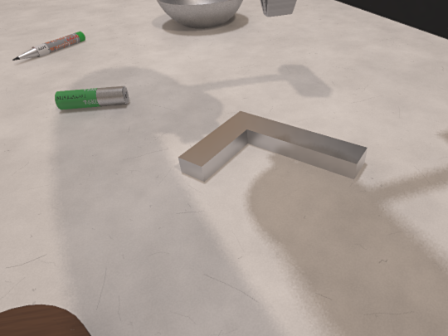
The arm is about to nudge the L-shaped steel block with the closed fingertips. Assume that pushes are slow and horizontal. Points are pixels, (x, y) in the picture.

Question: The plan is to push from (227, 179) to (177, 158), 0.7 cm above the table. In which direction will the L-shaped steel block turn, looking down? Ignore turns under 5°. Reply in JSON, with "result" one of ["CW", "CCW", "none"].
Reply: {"result": "CW"}
